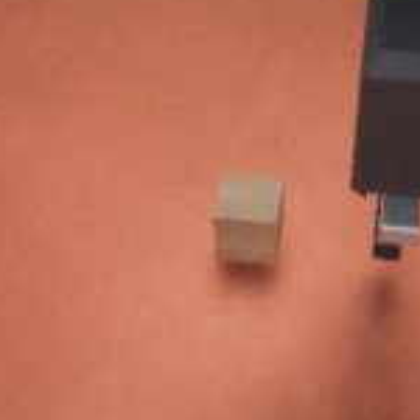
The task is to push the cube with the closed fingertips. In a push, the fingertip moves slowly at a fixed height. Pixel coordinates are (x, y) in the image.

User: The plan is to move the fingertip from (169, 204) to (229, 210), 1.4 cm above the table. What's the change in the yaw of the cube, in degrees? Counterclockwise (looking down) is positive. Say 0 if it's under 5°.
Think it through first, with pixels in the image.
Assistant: In the image, it goes mostly right.
The center of mass is at (249, 219). Projected to the push's height, it's at (249, 212).
The push's line passes through the center of mass.
Pushing right, through the center of mass, slides it with almost no turn.
Answer: 0
